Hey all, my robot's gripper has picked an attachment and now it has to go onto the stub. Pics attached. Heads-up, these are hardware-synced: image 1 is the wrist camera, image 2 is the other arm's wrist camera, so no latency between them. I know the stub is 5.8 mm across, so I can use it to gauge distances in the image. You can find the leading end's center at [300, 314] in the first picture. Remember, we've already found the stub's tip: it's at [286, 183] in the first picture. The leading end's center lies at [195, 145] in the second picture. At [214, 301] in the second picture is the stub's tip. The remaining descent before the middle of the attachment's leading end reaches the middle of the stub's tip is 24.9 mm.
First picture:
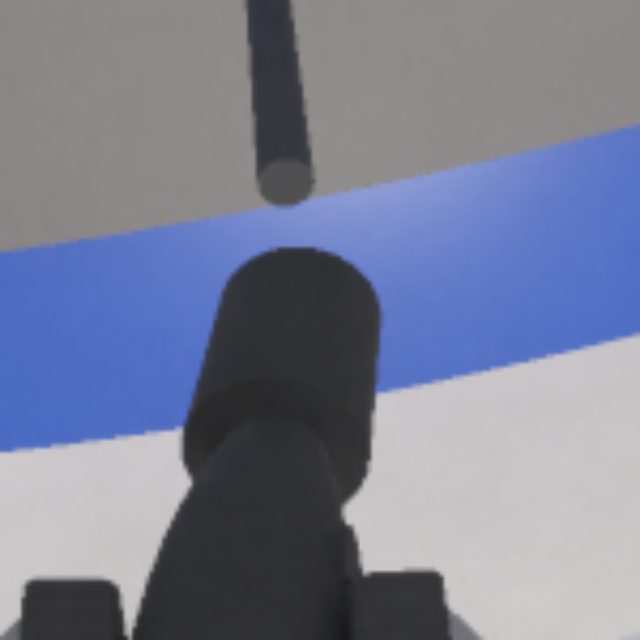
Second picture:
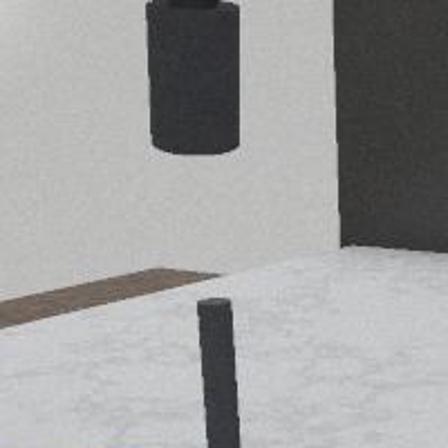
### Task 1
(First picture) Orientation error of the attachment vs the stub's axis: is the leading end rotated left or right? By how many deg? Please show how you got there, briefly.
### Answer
Leading end at [300, 314]
30 mm back along its center line: [259, 534]
If it were straight, that would be at [324, 567]
The difference has a component of 60.6 px left
At about 14.87 px/mm, that's 60.6 / 14.87 = 4.1 mm
Its rear end leans asin(4.1 / 30) = 8° that way, so its leading end points right
Final answer: 8 degrees right

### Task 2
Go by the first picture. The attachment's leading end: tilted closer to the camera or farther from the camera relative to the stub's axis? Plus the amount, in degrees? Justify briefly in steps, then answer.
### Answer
Leading end at [300, 314]
30 mm back along its center line: [259, 534]
If it were straight, that would be at [324, 567]
The difference has a component of 33.2 px closer to the camera
At about 9.62 px/mm, that's 33.2 / 9.62 = 3.5 mm
Its rear end leans asin(3.5 / 30) = 7° that way, so its leading end points farther from the camera
Final answer: 7 degrees farther

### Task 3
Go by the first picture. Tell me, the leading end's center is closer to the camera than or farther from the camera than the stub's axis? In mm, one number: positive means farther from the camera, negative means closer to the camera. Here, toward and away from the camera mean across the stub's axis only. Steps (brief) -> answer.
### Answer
The first picture: leading end at [300, 314], stub at [286, 183]
The second picture: leading end at [195, 145], stub at [214, 301]
Let g be the gap along the axis, d the offset away from the first picture's camera, and s the offset to the right in the first picture
s ≈ 0.1 mm
In the first picture it looks 11.5 mm out along the axis: 0.53 g + 0.85 d = 11.5
In the second picture it looks 24.2 mm out along the axis: 0.98 g + 0.16 d + 0.1 s = 24.2
Solving: g = 25.0 mm, d = -2.1 mm
Final answer: -2.1

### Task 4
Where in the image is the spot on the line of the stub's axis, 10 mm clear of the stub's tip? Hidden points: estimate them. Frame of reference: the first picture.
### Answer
[291, 238]

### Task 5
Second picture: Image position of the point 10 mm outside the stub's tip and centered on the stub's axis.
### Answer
[210, 239]

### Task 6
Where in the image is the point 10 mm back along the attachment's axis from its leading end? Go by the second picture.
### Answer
[194, 78]

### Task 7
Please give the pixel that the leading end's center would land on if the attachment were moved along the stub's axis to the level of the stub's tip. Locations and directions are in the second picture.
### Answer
[206, 303]

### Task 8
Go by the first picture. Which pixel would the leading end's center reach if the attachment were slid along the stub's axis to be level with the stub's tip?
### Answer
[285, 166]
